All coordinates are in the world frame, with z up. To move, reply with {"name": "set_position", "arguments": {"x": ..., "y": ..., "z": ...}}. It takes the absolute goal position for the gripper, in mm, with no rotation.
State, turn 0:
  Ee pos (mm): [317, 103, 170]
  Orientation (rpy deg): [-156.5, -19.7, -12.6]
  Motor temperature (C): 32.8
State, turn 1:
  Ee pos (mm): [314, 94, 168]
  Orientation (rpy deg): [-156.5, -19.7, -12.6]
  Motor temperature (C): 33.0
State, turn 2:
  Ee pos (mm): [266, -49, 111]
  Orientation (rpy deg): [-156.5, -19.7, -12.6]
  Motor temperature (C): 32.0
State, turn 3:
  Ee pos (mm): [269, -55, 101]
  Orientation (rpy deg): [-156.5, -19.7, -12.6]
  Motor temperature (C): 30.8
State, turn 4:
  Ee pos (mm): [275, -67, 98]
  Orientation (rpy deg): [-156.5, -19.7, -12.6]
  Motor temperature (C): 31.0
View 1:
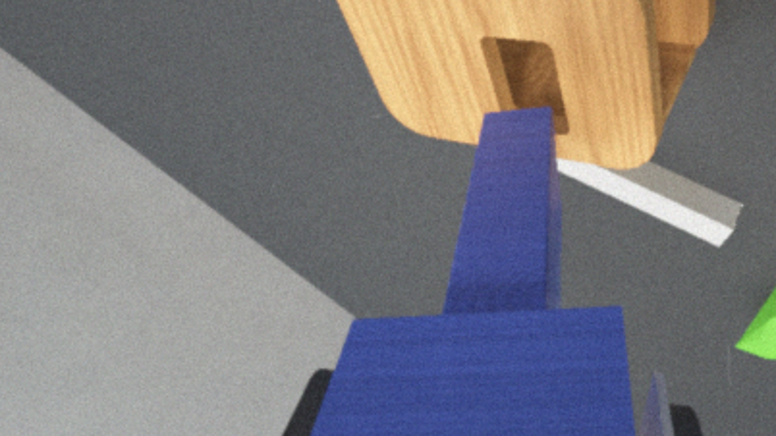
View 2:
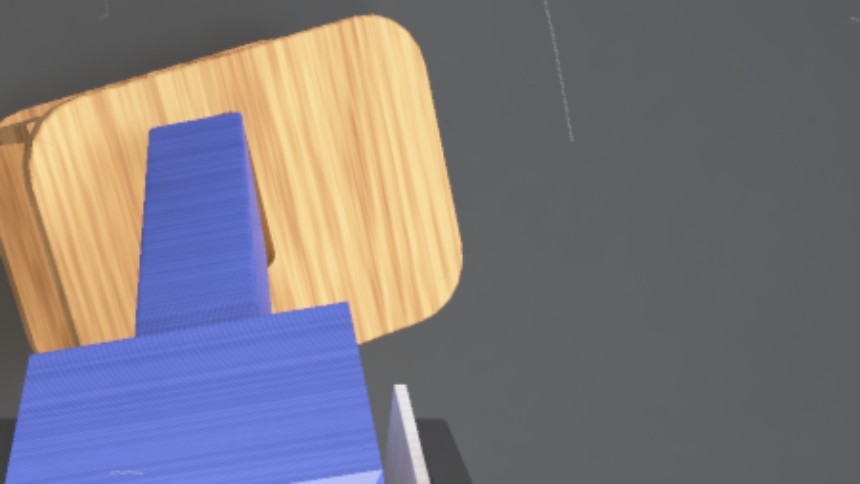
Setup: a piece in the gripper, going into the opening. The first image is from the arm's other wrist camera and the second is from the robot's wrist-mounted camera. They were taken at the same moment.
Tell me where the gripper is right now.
[275, -67, 98]
